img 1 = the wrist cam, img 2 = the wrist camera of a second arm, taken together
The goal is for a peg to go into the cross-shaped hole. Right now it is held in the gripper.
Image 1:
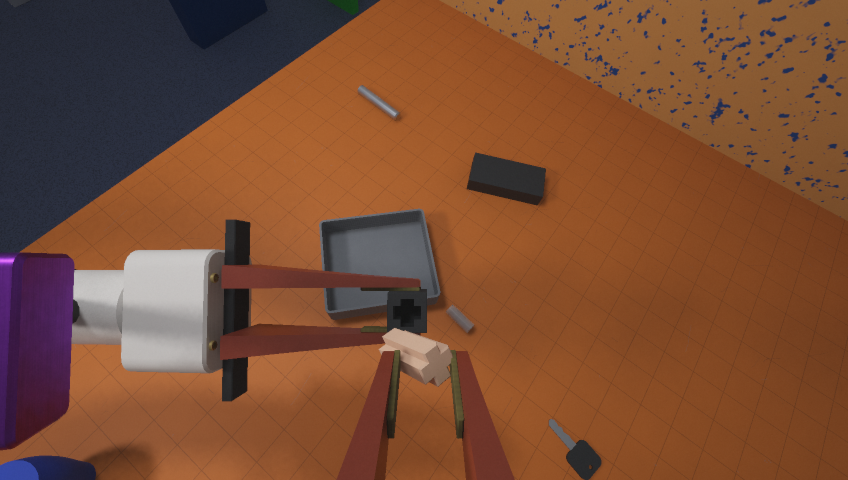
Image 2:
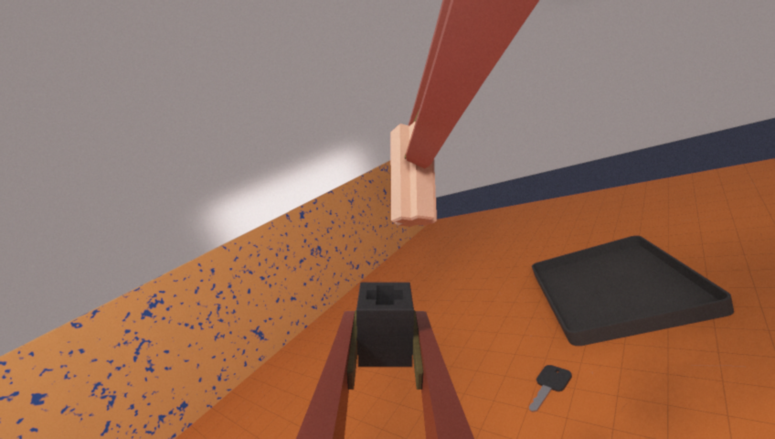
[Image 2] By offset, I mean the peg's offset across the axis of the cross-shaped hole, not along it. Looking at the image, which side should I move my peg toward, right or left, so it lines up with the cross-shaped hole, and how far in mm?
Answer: Left, 9.6 mm
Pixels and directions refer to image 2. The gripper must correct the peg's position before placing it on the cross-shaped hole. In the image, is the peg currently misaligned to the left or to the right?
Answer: To the right
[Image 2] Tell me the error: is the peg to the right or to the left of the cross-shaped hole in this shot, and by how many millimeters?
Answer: To the right, 9.6 millimeters
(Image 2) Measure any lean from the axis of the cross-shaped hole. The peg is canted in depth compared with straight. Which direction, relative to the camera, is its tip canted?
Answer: Toward the camera
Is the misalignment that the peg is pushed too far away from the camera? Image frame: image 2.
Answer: No
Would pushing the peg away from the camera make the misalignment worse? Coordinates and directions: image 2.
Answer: No
